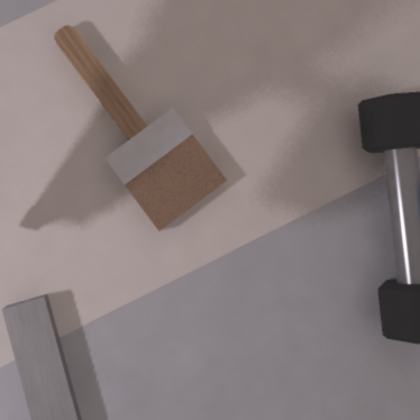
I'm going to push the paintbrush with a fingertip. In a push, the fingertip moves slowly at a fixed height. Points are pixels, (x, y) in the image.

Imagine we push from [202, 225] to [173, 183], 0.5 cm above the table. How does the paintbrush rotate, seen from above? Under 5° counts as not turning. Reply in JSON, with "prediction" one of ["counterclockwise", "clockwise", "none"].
{"prediction": "none"}
